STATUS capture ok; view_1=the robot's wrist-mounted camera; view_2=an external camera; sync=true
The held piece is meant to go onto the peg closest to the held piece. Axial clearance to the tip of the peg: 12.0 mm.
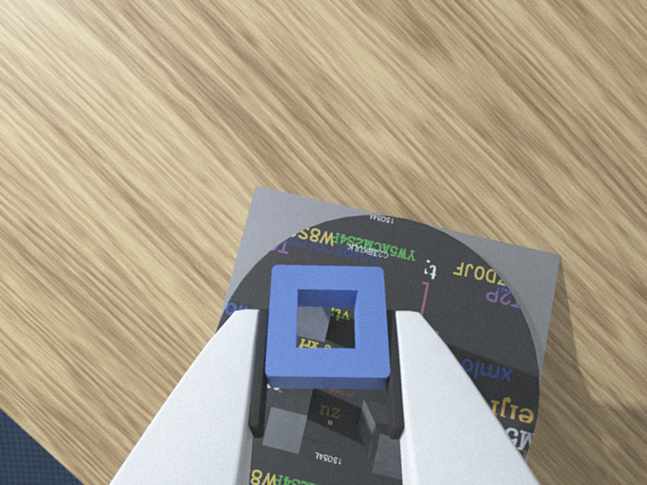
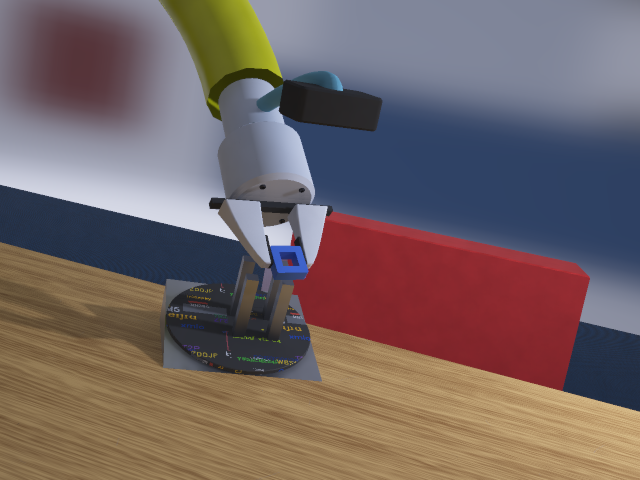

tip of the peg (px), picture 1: (310, 320)
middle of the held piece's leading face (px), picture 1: (326, 333)
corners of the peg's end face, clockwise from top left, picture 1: (297, 298), (332, 306), (324, 342), (289, 333)
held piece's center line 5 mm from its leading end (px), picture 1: (327, 326)
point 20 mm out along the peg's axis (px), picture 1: (307, 319)
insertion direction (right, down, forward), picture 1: [0.01, 0.16, 0.99]
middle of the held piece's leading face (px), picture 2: (285, 266)
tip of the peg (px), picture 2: (287, 281)
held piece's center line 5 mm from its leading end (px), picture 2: (287, 262)
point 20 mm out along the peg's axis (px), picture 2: (293, 260)
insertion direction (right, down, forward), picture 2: [-0.26, 0.87, 0.42]
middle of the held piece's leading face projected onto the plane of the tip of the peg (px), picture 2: (281, 279)
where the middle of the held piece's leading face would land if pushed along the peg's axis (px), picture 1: (326, 332)

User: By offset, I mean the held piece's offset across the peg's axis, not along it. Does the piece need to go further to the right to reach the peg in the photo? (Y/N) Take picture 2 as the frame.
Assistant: Y

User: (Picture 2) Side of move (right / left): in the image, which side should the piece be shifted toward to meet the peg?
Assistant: Right

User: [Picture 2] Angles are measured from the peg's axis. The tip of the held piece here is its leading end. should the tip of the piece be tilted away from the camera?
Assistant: no

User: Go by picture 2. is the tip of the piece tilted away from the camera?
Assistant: yes

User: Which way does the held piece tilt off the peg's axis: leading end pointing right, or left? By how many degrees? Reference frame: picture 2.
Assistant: left, 8 degrees

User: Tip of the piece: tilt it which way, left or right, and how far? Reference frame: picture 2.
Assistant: 8° to the right

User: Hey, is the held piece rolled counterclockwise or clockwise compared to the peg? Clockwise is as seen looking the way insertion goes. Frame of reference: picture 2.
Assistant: counterclockwise

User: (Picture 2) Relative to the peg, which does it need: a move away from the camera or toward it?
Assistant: toward
